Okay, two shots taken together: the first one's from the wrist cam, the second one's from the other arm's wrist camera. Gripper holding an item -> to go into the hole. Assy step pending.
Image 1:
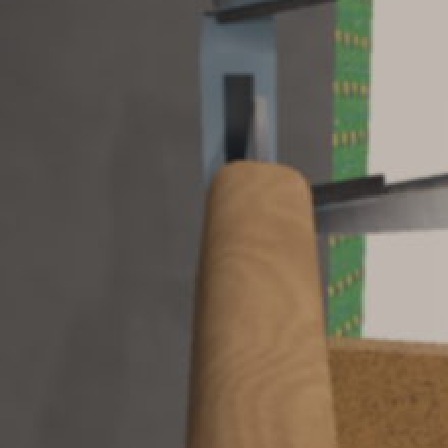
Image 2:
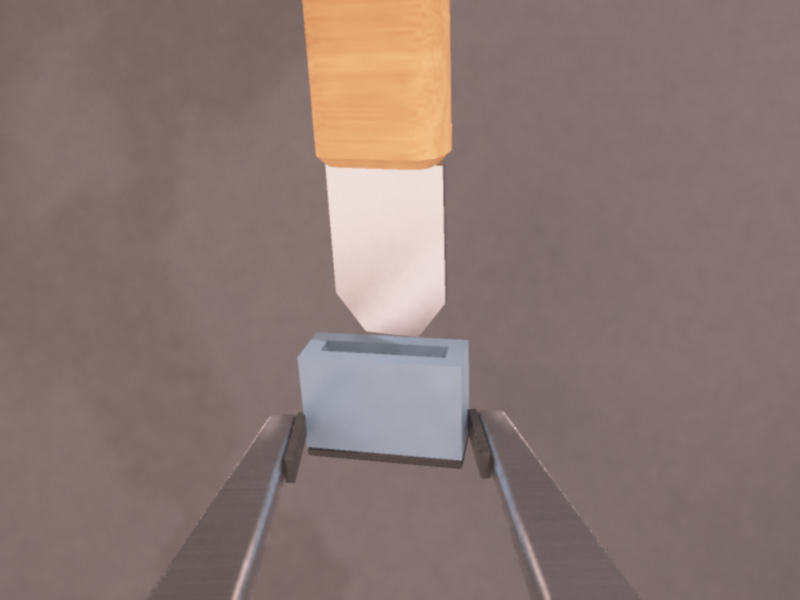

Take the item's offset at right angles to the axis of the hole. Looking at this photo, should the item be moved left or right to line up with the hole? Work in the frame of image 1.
It should be moved left.
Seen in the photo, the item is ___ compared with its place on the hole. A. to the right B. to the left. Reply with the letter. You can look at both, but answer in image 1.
A
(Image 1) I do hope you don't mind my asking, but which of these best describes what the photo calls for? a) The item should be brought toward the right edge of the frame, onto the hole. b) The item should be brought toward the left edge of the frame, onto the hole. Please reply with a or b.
b
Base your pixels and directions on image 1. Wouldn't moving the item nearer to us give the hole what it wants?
No
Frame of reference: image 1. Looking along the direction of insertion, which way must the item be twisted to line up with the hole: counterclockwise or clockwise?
counterclockwise
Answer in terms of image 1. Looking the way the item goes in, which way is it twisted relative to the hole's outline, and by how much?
Clockwise, 8.3°
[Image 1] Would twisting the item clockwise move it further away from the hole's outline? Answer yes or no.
Yes
